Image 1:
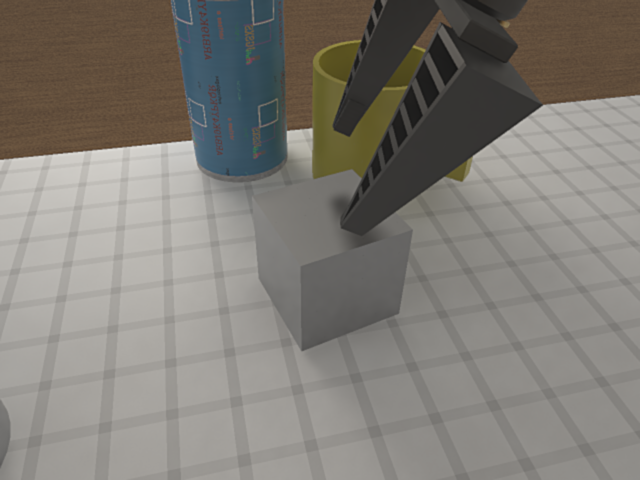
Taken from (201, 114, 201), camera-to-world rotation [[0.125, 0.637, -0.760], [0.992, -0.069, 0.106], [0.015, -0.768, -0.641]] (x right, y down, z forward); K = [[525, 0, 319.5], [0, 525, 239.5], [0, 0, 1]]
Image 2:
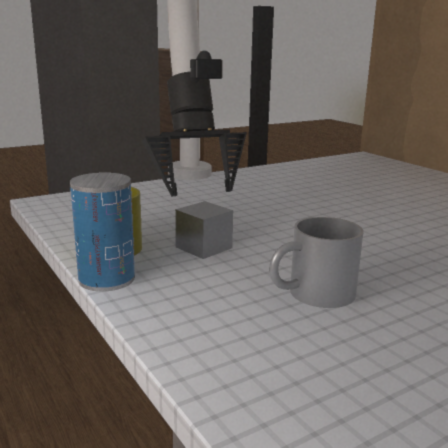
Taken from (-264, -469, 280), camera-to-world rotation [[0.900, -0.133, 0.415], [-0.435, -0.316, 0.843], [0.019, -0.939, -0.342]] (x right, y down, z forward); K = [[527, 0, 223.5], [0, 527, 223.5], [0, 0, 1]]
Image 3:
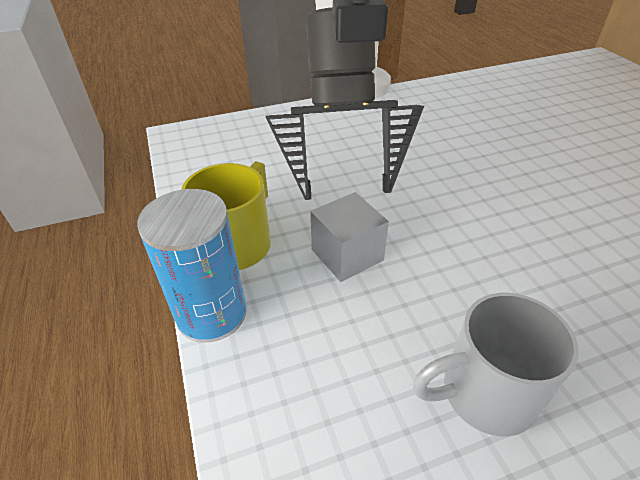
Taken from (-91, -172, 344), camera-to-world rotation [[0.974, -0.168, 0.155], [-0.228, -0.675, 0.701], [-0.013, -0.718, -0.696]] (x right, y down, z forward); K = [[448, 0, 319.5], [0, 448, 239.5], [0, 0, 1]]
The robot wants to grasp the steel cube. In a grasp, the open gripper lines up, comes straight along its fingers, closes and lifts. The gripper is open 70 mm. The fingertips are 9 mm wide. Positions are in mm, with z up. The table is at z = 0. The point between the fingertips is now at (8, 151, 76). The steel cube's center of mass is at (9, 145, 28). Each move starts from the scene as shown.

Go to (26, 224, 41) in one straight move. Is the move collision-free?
Yes

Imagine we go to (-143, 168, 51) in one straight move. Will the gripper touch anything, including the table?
Yes.

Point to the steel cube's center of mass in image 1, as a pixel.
(327, 256)

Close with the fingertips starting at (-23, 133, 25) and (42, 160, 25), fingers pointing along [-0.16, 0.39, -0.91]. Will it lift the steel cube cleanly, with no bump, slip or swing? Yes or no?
Yes

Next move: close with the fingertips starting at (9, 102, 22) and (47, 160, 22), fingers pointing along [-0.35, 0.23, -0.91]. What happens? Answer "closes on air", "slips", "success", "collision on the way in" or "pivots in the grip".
slips

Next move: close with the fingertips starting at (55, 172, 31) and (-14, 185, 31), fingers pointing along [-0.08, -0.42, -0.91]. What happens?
It slips out as the fingers close.
